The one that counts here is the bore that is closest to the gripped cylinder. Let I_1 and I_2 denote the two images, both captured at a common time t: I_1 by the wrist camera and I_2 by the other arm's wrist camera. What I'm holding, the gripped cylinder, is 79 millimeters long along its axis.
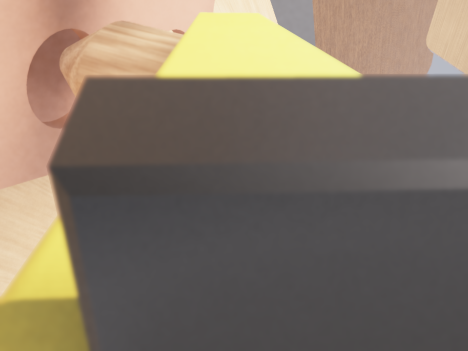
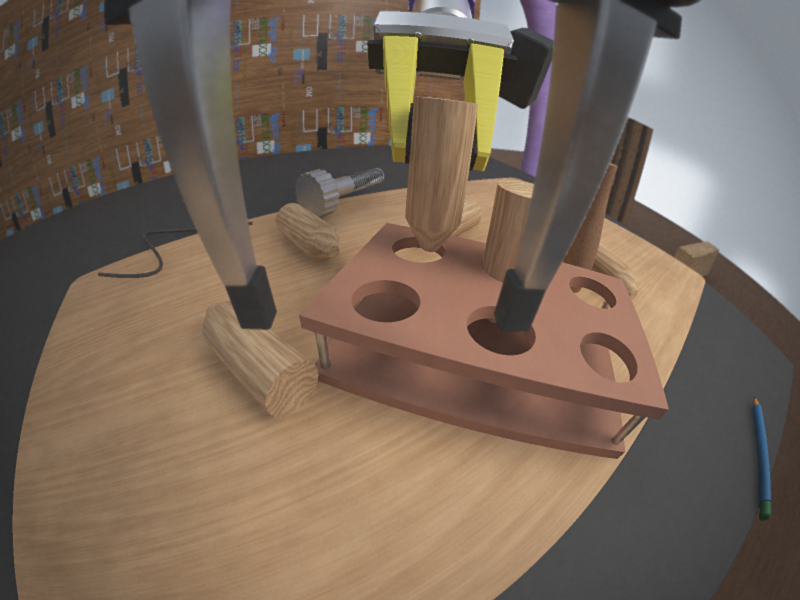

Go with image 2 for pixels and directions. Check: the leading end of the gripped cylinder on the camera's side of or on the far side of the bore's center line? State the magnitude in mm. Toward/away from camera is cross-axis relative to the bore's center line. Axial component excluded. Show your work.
Image 2: tip at (429, 247), bore at (418, 248)
Image 1: tip at (72, 61), bore at (68, 80)
Let g be the gap along the axis, d the offset away from image 2's camera, and s the offset to the right in image 2
s ≈ 5.8 mm
In image 2 it looks 1.1 mm out along the axis: 0.88 g + 0.47 d - 0.01 s = 1.1
In image 1 it looks -0.7 mm out along the axis: 0.71 g - 0.6 d - 0.37 s = -0.7
Solving: g = 1.6 mm, d = -0.5 mm
Final answer: camera's side, 0.5 mm

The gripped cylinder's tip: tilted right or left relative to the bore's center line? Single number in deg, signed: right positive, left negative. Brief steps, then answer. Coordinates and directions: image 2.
Tip at (429, 247)
50 mm back along its center line: (440, 158)
If it were straight, that would be at (438, 157)
The difference has a component of 1.1 px right
At about 2.08 px/mm, that's 1.1 / 2.08 = 0.5 mm
Its back end leans asin(0.5 / 50) = 1° that way, so its tip points left
Final answer: -1

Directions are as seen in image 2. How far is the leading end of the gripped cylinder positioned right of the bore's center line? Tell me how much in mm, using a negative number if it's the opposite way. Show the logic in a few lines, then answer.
Tip at (429, 247), bore at (418, 248)
Gap along the axis ≈ 1.6 mm
Pushed straight in, it lands at (429, 250)
Its miss has a component of 10.5 px right
Scale that way ≈ 1.81 px/mm
Offset = 10.5 / 1.81 = 5.8 mm
Final answer: 5.8
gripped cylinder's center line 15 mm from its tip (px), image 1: (111, 74)
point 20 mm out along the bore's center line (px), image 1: (120, 97)
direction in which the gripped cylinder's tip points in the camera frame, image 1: [-0.85, -0.32, 0.41]
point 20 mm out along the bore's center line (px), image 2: (421, 215)
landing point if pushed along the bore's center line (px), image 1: (68, 60)

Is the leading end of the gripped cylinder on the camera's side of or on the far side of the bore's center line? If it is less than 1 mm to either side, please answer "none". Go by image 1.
camera's side

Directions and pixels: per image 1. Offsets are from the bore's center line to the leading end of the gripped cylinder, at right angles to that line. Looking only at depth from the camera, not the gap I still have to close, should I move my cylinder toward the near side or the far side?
Toward the far side.
